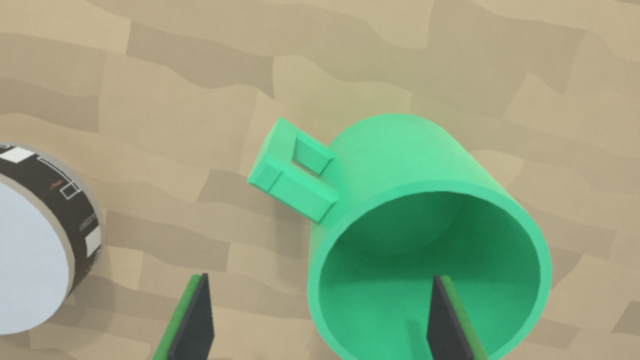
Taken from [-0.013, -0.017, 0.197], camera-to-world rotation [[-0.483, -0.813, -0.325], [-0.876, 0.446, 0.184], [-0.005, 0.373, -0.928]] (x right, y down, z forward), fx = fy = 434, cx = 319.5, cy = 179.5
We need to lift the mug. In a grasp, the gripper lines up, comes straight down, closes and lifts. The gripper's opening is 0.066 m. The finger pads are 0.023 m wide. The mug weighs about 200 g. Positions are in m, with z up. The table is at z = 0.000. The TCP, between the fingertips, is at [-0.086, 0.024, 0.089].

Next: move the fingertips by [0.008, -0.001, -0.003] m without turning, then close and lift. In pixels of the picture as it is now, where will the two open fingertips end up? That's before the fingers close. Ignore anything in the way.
[201, 277] and [420, 279]

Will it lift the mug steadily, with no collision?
No.

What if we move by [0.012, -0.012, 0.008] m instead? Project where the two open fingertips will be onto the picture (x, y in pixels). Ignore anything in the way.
[214, 274] and [456, 275]

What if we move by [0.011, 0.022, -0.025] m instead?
[159, 261] and [342, 262]
